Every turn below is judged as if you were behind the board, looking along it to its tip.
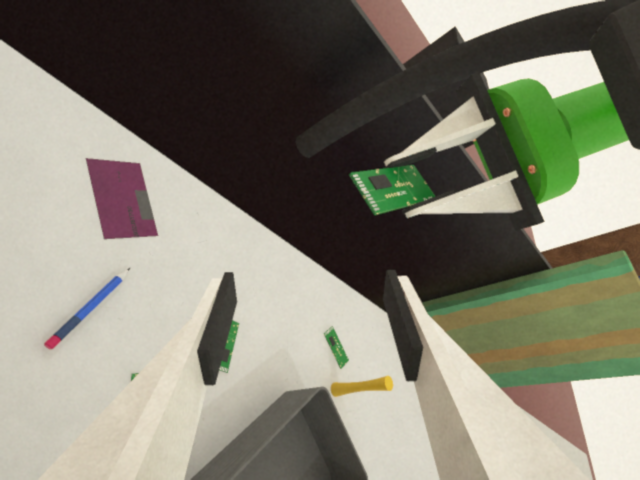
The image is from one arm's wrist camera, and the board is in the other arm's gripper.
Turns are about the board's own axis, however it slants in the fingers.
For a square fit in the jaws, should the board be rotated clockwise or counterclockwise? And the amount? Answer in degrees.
counterclockwise, 13°
